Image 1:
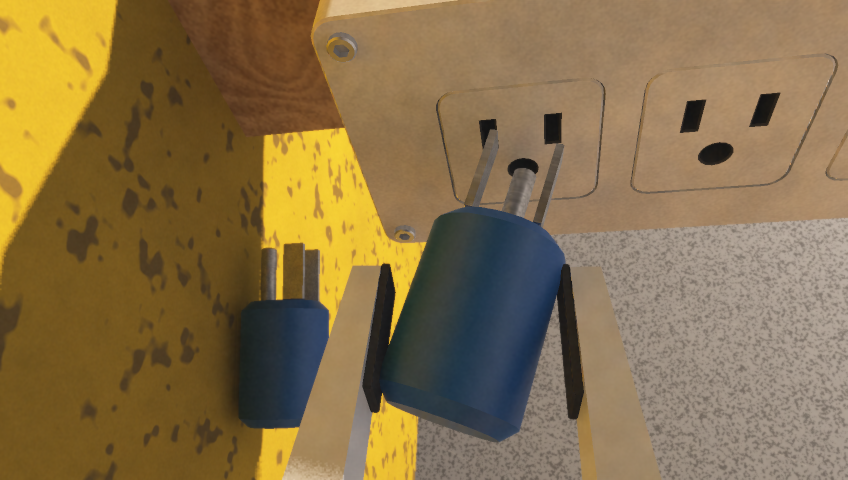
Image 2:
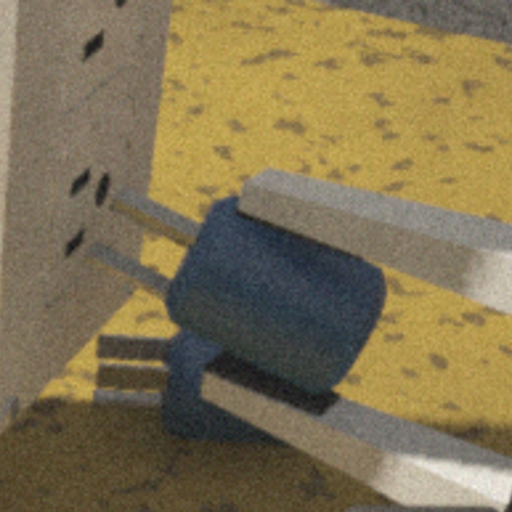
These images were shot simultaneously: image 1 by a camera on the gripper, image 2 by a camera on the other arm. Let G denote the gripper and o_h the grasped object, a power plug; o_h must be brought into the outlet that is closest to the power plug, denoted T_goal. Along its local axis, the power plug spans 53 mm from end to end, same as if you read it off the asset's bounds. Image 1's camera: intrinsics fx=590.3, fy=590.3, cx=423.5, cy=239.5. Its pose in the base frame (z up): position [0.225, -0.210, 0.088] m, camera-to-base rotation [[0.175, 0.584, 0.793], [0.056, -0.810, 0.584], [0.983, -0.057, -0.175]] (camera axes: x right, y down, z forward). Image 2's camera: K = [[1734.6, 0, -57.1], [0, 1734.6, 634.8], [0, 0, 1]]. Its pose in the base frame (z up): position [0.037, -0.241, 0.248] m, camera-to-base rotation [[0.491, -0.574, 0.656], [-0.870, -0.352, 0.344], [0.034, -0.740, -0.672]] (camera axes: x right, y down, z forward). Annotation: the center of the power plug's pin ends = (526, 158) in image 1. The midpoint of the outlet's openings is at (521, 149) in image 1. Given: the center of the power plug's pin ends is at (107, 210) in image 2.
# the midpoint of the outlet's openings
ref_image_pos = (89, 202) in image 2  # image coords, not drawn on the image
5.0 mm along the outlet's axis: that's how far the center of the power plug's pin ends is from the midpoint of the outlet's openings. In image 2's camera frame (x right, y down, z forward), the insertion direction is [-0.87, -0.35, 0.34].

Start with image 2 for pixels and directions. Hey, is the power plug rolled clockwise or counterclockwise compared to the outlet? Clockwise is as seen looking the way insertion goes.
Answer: clockwise

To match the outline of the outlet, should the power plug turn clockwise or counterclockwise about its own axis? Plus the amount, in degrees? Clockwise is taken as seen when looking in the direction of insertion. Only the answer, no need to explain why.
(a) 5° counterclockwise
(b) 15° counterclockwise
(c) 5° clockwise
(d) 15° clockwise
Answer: a

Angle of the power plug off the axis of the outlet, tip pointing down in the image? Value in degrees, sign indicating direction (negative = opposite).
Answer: -10

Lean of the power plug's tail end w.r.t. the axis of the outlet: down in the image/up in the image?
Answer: down

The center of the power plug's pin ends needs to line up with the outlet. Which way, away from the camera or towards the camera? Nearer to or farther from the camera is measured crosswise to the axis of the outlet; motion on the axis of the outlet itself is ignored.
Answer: away

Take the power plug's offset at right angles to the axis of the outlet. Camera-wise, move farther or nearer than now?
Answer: Farther

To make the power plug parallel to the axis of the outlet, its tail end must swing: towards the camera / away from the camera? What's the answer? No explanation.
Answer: towards
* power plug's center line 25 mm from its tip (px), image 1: (490, 271)
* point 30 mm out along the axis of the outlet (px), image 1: (528, 270)
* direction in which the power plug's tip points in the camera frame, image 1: [0.33, -0.89, 0.33]
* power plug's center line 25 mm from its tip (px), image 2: (226, 270)
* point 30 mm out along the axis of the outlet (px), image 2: (235, 245)
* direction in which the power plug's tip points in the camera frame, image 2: [-0.90, -0.44, -0.02]
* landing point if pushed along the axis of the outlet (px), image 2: (83, 203)
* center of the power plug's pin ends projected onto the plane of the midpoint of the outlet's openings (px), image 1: (525, 140)

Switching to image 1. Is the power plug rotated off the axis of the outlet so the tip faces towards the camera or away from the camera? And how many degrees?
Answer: 12° towards

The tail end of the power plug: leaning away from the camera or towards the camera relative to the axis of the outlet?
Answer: away
